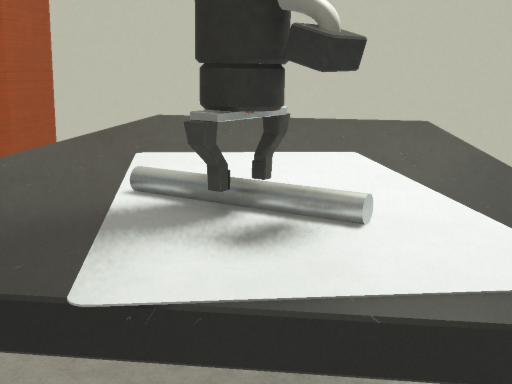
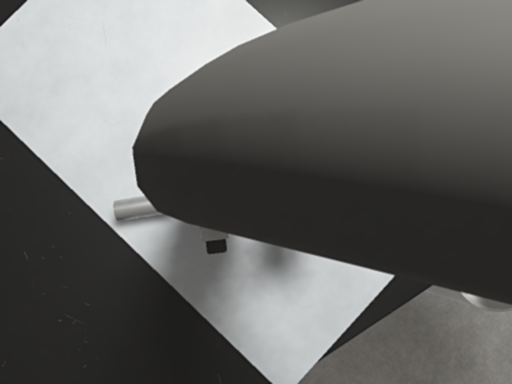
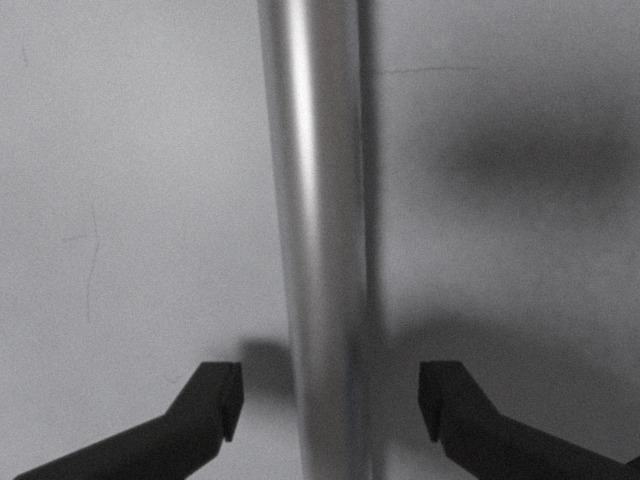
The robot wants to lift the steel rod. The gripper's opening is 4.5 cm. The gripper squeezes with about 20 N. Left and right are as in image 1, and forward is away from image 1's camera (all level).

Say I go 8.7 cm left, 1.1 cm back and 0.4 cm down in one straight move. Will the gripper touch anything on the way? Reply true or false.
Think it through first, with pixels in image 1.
Path of the gripper's tip: (241, 183) to (119, 190)
Height above the table: 1.7 cm to 1.3 cm
After 2.2 cm, a finger hits the steel rod at (235, 181).
Answer: true
